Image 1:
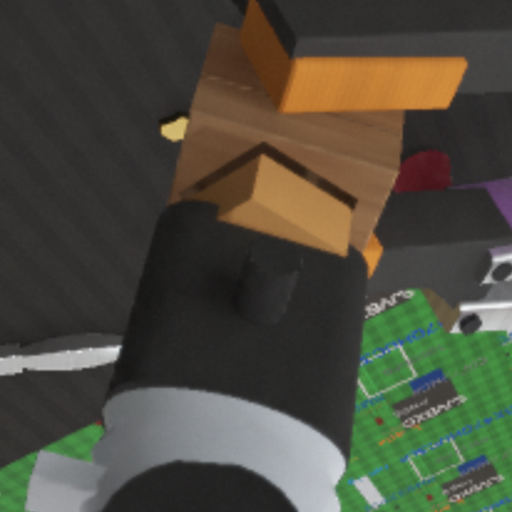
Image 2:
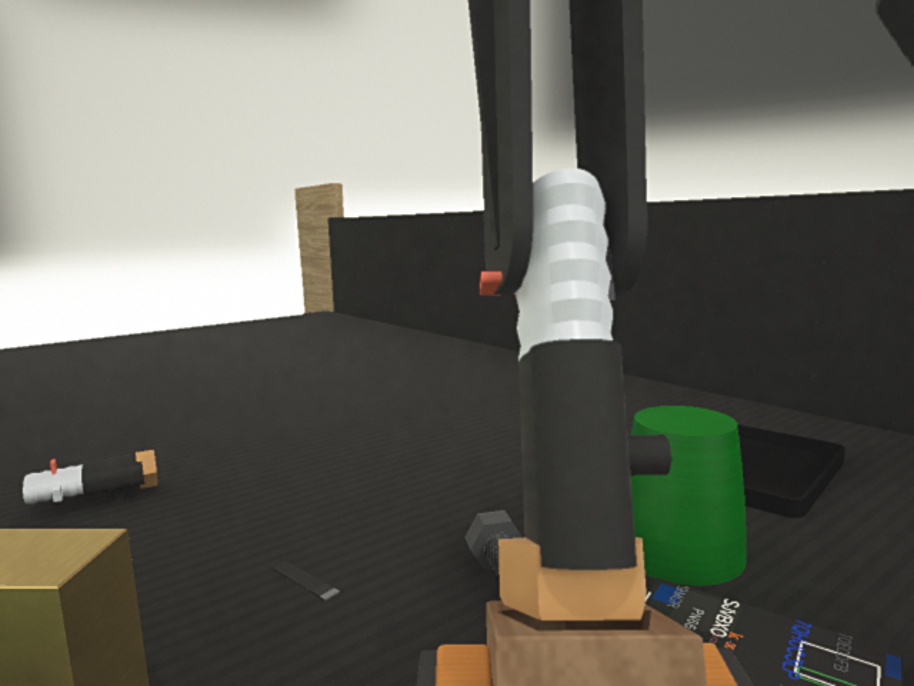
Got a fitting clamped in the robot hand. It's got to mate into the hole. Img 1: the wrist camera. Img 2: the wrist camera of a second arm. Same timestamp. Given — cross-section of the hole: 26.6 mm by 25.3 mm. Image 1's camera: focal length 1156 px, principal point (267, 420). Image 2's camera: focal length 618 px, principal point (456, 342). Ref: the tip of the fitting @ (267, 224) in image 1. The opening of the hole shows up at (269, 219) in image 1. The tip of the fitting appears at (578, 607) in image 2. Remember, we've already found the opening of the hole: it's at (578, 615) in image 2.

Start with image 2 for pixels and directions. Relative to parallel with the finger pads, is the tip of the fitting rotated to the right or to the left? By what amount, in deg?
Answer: 1° left

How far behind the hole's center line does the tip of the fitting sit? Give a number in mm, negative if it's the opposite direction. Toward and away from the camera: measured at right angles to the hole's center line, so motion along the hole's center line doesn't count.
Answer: 0.0
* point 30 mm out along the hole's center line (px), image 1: (240, 364)
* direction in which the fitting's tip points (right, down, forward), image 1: [0.13, -0.75, 0.64]
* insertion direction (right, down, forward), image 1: [0.13, -0.75, 0.65]
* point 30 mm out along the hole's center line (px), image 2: (569, 433)
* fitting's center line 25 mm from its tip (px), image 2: (570, 454)
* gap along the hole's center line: 1.2 mm
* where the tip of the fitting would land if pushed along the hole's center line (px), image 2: (578, 615)
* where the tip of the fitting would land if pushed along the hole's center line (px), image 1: (268, 219)

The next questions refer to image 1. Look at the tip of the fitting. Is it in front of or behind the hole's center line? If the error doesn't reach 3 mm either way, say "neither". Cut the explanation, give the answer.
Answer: neither
